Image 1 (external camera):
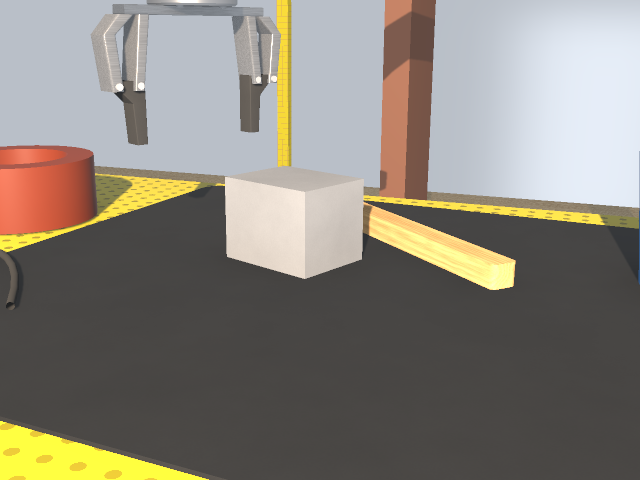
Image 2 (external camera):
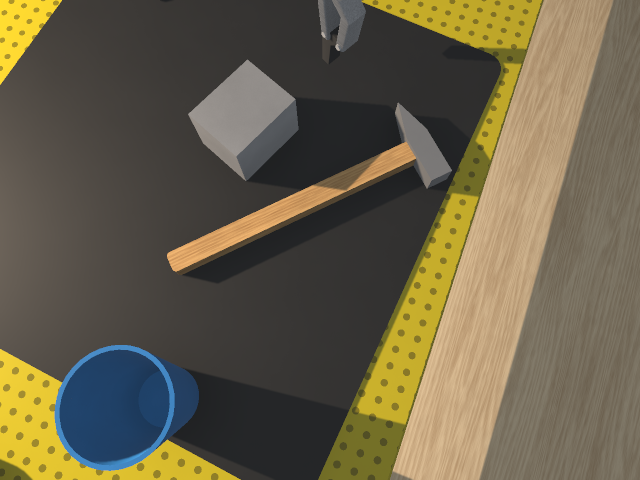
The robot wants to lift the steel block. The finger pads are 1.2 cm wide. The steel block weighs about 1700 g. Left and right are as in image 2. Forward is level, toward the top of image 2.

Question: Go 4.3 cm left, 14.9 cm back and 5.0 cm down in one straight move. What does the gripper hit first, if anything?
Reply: The steel block
